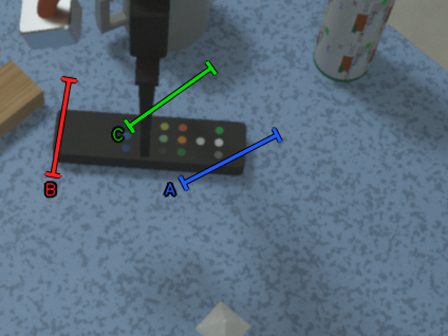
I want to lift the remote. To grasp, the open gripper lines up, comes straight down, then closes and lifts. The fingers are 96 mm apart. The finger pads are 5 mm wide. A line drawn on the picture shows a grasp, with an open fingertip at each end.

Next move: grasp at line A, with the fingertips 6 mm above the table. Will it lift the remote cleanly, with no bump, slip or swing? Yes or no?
No
